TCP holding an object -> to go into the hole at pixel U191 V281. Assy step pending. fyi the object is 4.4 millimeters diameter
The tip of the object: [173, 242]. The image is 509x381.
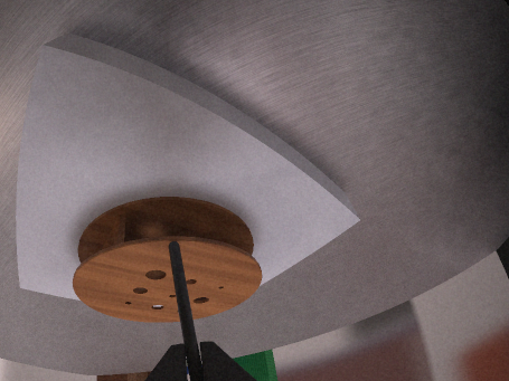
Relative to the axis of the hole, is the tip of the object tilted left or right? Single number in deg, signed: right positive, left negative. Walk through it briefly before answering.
Tip at [173, 242]
50 mm back along its center line: [196, 374]
If it were straight, that would be at [183, 376]
The difference has a component of 12.9 px right
At about 3.26 px/mm, that's 12.9 / 3.26 = 4.0 mm
Its back end leans asin(4.0 / 50) = 5° that way, so its tip points left
=> -5
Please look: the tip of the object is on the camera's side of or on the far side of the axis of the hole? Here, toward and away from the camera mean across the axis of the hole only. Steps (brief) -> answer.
Tip at [173, 242], hole at [191, 281]
Gap along the axis ≈ 0.2 mm
Pushed straight in, it lands at [173, 241]
Its miss has a component of 40.8 px towards the camera
Scale that way ≈ 1.1 px/mm
Offset = 40.8 / 1.1 = 37.1 mm
=> camera's side
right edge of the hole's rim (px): [196, 281]
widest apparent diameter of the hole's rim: 11 px
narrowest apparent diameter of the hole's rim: 5 px
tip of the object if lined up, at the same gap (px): [191, 282]
